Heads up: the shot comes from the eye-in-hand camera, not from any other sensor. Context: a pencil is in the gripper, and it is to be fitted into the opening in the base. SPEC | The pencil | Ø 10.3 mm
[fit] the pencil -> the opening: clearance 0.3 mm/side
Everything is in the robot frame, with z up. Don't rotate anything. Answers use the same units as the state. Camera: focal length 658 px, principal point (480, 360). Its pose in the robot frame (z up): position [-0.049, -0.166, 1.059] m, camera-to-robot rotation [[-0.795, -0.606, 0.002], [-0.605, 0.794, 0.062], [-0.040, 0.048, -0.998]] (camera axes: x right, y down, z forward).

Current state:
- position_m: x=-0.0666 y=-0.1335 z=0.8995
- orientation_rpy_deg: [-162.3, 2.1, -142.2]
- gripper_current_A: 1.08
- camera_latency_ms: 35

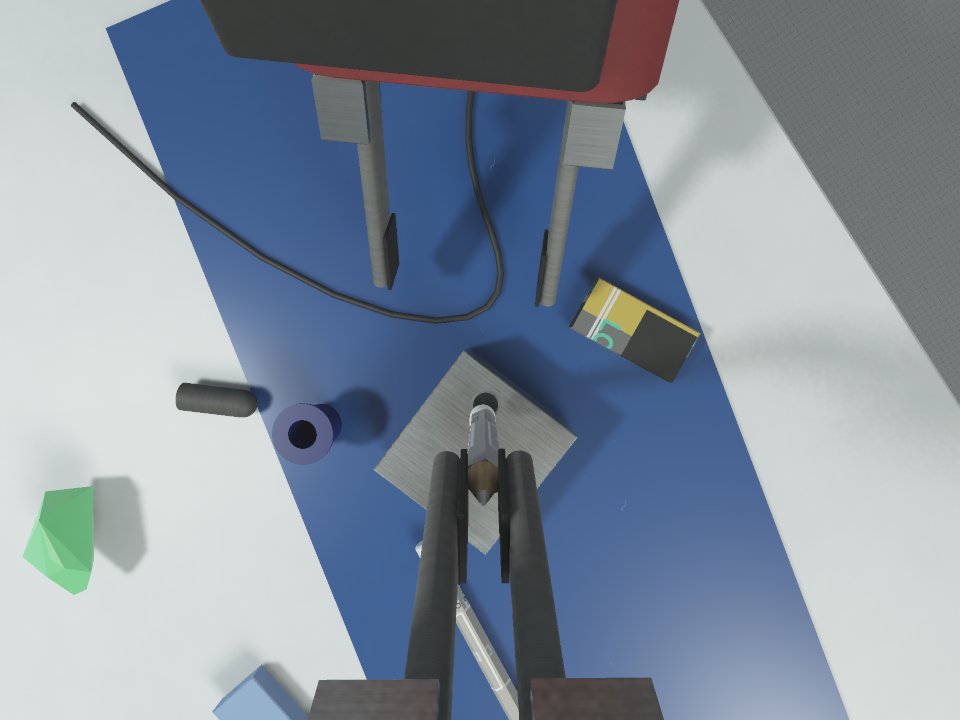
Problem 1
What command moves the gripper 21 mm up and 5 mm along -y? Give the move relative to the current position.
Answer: x=0.0000 y=-0.0050 z=0.0210
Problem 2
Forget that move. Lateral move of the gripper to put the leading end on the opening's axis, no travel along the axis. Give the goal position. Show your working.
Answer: Now at x=-0.0666 y=-0.1335 z=0.8995
Move by x=0.0010 y=-0.0023 z=0.0000
x: -0.0666 + 0.0010 = -0.0656
y: -0.1335 - 0.0023 = -0.1358
z: 0.8995 + 0.0000 = 0.8995
So: x=-0.0656 y=-0.1358 z=0.8995
